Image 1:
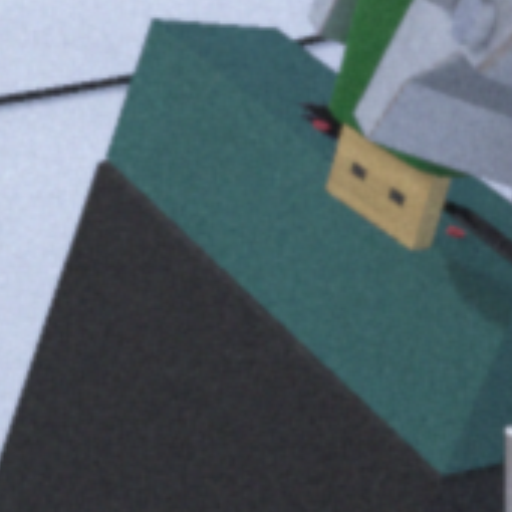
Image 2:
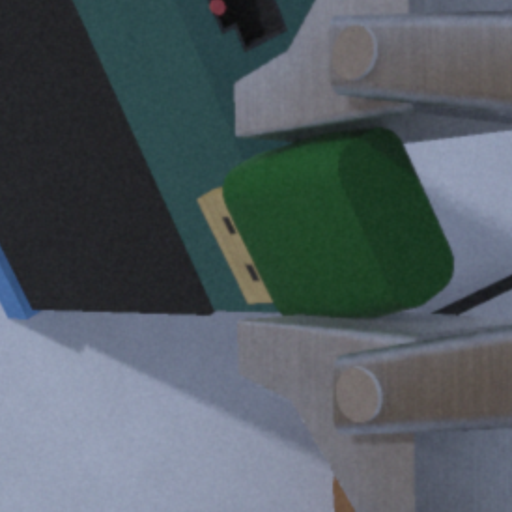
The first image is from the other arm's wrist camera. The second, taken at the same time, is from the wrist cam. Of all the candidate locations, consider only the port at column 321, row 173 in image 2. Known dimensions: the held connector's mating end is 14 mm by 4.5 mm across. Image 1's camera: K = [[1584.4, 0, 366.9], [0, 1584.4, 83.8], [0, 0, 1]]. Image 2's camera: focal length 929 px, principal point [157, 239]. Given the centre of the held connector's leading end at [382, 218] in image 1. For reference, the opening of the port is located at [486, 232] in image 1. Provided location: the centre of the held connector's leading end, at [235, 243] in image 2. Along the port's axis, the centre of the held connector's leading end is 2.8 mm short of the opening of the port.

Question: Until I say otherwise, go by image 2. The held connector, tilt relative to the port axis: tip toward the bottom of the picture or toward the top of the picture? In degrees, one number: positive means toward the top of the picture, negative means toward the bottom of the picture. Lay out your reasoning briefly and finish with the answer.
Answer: Tip at [235, 243]
20 mm back along its center line: [341, 226]
If it were straight, that would be at [354, 234]
The difference has a component of 9.5 px toward the top of the picture
At about 9.86 px/mm, that's 9.5 / 9.86 = 1.0 mm
Its rear end leans asin(1.0 / 20) = 3° that way, so its tip points toward the bottom of the picture
Answer: -3

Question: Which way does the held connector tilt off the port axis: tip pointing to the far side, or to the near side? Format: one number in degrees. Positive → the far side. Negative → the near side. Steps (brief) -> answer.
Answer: If it were straight, the held connector would be seen about 37° from end-on
It's seen about 33° from end-on
Its rear end leans 37 - 33 = 4° to the near side, so its tip points to the far side
Answer: 4

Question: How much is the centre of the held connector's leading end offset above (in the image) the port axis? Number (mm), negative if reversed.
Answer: -7.4

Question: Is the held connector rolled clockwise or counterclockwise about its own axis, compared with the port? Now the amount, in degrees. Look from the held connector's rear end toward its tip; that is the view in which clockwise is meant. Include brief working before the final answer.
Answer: Across its tip, its midline runs from [209, 191] to [260, 294]
Matched to the port, that would run from [209, 191] to [260, 294]
So it's rolled about 0°
Answer: 0°

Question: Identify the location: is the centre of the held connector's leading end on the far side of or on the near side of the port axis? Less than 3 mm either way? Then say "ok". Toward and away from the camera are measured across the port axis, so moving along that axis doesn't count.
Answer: near side

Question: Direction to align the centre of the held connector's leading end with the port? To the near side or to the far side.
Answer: far side
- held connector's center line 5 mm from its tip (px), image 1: [394, 176]
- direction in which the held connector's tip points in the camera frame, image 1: [-0.26, 0.92, 0.30]
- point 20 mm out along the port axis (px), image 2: [440, 154]
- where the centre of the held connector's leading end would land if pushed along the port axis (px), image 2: [221, 244]
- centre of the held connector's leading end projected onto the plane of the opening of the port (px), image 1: [373, 241]
